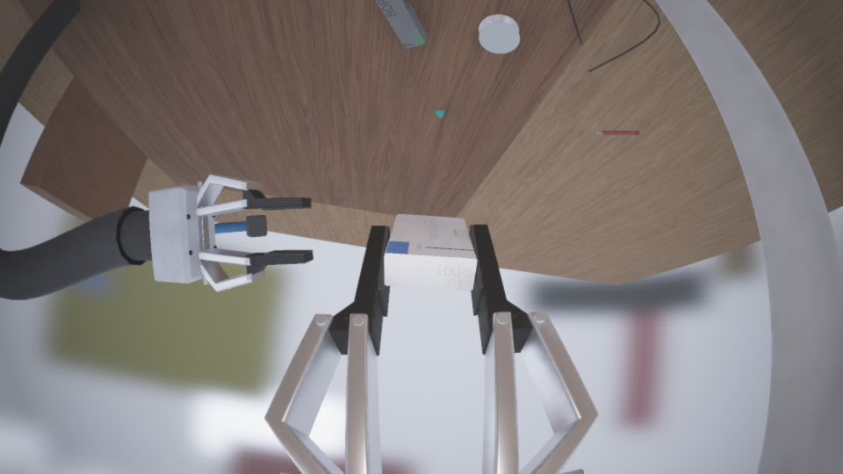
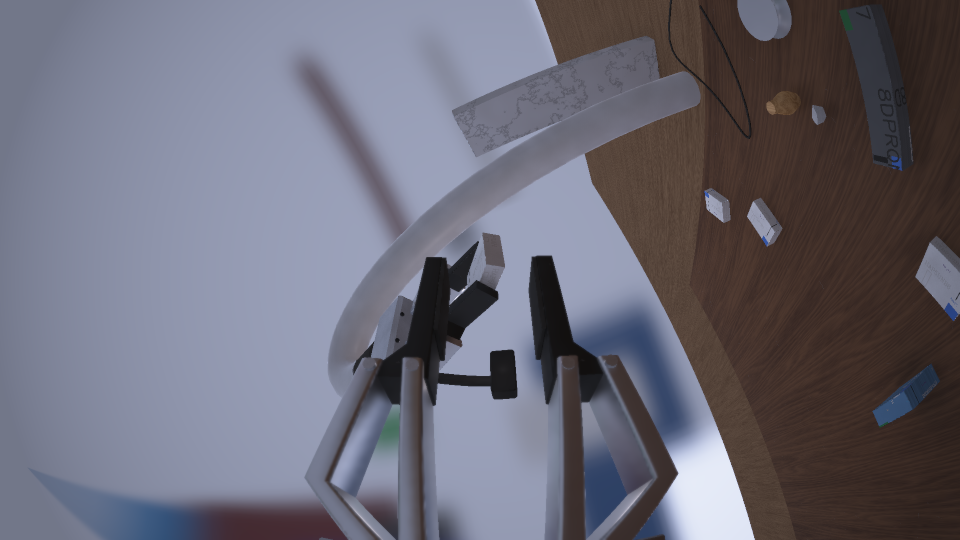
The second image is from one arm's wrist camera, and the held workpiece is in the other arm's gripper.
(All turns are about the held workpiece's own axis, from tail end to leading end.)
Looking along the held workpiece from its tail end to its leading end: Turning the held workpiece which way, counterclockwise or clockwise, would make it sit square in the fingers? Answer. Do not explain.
Counterclockwise

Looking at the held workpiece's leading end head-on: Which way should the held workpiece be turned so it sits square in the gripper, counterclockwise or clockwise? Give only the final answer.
Clockwise

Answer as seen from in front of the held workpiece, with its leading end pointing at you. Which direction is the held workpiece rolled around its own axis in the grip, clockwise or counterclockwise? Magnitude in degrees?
Counterclockwise, 5 degrees
